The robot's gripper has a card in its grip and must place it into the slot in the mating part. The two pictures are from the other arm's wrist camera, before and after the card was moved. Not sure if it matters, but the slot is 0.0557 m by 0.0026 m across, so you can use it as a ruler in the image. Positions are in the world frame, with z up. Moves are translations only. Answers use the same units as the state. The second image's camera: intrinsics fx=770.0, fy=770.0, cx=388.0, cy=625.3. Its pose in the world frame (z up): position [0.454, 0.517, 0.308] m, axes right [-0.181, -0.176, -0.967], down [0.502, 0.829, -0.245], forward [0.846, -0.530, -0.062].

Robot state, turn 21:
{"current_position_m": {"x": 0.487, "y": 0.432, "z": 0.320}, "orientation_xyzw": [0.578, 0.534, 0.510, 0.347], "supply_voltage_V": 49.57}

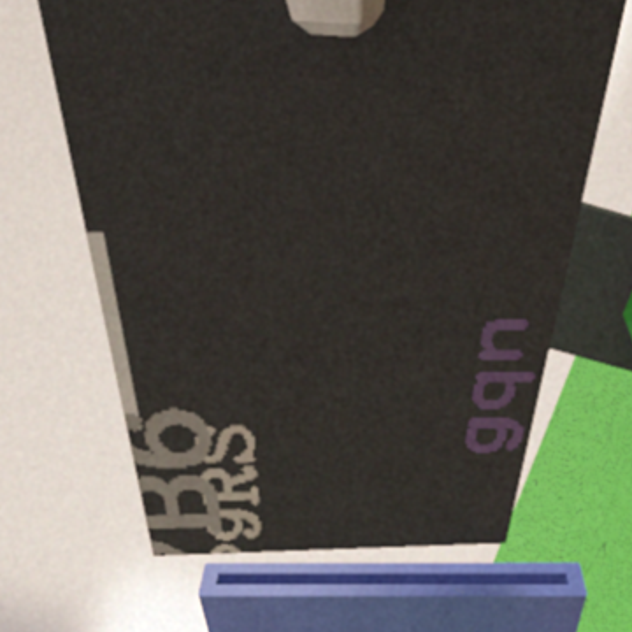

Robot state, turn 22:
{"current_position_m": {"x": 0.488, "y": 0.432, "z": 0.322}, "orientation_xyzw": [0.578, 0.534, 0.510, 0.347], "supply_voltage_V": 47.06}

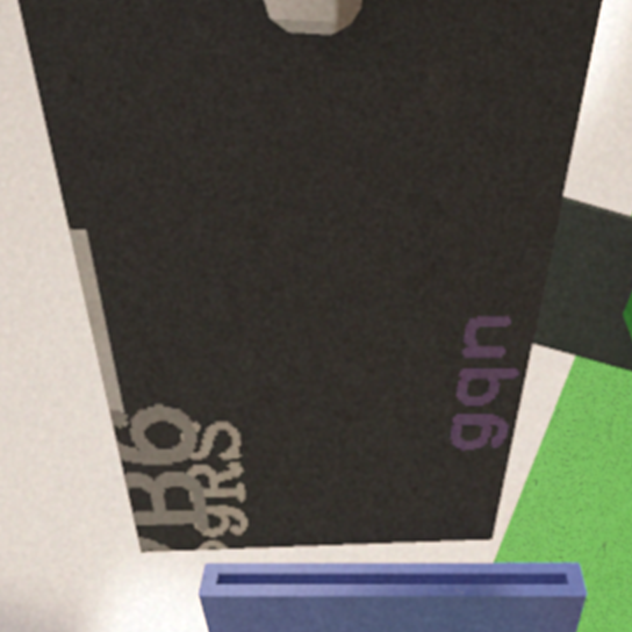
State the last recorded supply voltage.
47.06 V

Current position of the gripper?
{"x": 0.488, "y": 0.432, "z": 0.322}
